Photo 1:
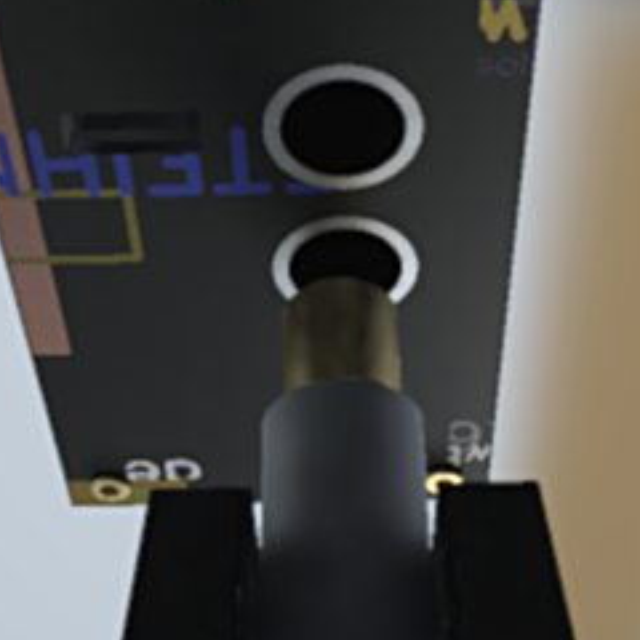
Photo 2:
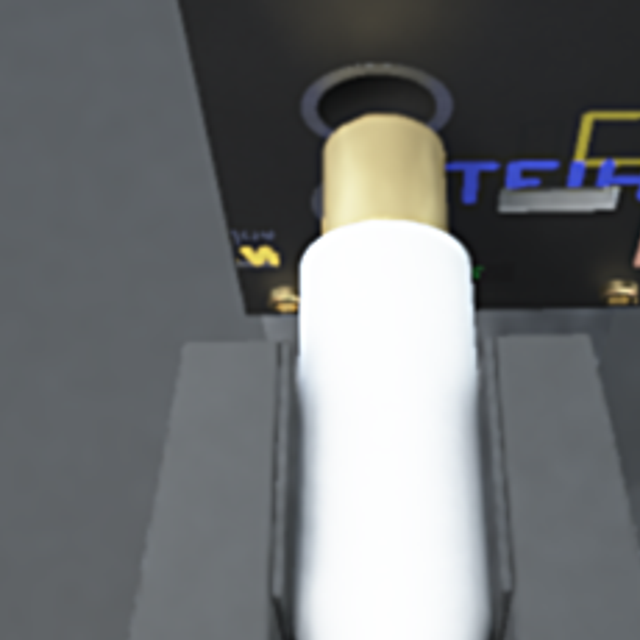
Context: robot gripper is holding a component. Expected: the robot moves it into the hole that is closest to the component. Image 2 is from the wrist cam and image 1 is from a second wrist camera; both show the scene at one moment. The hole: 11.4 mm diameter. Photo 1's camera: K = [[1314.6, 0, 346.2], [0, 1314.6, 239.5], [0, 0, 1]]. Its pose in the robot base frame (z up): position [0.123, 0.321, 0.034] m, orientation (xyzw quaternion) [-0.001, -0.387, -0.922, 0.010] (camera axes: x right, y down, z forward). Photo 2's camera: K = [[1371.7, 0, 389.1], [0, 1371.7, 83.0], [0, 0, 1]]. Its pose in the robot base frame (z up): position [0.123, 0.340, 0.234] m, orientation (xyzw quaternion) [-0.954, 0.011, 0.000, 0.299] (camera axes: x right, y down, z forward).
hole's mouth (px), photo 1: (345, 269)
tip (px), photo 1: (340, 301)
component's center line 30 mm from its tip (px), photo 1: (346, 591)
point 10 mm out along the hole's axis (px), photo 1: (347, 346)
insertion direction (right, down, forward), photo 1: [-0.02, -0.70, 0.71]
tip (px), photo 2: (383, 139)
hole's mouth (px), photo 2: (376, 107)
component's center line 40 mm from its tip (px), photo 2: (391, 572)
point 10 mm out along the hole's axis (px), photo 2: (378, 200)
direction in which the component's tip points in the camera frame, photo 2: [-0.02, -0.77, 0.64]
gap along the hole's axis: 3.8 mm
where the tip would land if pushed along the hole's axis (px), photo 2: (382, 104)
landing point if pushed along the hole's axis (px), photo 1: (339, 272)
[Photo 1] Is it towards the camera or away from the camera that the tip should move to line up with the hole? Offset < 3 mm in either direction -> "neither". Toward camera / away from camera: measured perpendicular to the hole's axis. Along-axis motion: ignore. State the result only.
neither
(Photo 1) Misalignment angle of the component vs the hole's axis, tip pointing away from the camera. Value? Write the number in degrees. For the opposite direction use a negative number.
-5
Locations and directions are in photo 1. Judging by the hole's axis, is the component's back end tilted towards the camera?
no
